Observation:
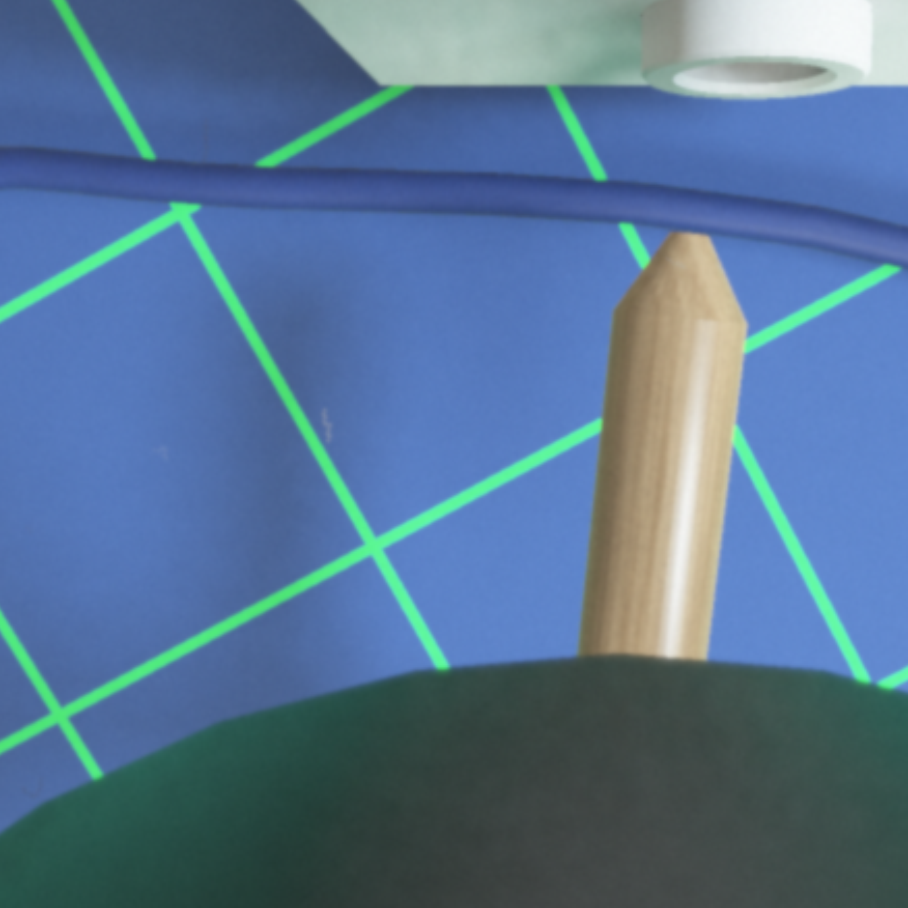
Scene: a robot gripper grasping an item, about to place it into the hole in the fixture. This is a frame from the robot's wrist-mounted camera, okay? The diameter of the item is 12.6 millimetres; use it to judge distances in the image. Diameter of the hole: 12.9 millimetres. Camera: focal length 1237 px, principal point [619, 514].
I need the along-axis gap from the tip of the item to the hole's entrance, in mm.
13.2 mm
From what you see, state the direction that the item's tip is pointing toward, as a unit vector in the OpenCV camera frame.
[0.11, -0.98, -0.16]
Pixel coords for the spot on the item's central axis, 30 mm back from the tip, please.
[653, 552]
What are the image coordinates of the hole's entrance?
[754, 78]
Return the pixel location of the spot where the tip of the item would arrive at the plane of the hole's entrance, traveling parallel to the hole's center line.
[690, 85]
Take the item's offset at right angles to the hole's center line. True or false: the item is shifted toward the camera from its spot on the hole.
False
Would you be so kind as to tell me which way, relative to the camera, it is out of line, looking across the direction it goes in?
Away from the camera
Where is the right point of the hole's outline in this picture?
[828, 77]
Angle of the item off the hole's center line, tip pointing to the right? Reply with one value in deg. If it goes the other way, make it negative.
6
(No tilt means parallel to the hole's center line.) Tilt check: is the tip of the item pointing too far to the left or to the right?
right
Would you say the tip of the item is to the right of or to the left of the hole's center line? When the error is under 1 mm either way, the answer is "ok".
Left
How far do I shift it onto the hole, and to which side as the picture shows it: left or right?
5.7 mm to the right
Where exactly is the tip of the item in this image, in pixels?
[689, 234]
